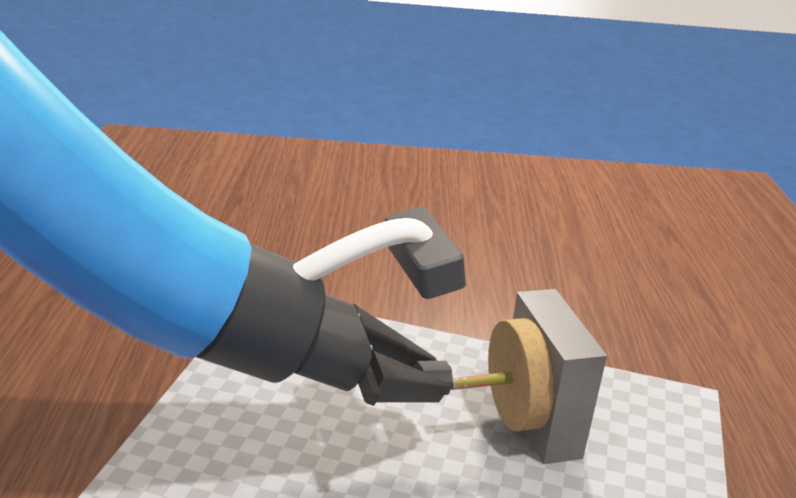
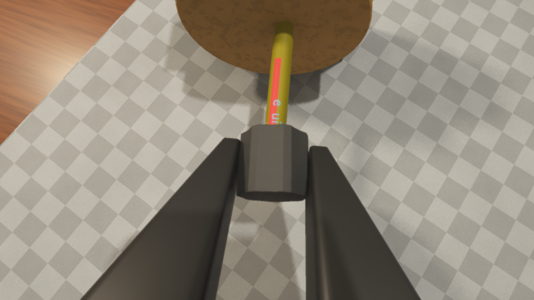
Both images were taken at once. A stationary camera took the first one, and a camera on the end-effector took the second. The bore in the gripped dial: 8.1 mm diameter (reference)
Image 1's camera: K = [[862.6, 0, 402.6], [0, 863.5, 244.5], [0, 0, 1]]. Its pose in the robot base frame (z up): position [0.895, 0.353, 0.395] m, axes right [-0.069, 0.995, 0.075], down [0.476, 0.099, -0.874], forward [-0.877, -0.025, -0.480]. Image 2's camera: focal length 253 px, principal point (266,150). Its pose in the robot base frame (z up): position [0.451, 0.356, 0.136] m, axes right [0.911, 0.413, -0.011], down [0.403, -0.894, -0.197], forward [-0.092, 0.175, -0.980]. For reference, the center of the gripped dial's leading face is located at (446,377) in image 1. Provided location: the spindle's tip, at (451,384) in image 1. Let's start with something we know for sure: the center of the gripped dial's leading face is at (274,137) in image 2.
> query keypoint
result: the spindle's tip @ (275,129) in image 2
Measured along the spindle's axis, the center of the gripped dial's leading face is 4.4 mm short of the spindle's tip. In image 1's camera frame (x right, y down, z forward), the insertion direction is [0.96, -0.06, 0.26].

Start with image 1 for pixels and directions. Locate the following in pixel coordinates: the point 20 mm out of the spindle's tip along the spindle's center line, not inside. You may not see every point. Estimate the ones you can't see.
(422,387)

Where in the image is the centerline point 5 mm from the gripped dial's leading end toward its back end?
(438,378)

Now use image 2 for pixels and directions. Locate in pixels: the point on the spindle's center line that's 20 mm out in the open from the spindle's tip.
(269,184)

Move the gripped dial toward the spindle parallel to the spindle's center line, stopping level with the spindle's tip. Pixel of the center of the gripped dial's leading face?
(275,124)

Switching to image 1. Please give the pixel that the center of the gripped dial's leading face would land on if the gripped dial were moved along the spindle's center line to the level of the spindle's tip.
(452,377)

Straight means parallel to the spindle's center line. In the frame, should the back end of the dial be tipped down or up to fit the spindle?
down

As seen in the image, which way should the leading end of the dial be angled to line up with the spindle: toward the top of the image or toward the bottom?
top

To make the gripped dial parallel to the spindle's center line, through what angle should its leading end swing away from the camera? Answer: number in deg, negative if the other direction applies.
-7.5

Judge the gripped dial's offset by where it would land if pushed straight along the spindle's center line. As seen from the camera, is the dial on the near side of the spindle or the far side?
near

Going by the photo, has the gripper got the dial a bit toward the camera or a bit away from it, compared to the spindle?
A bit toward the camera, 3.6 mm.

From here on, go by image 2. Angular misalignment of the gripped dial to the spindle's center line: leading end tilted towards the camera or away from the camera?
Away

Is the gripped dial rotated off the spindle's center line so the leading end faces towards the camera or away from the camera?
Away
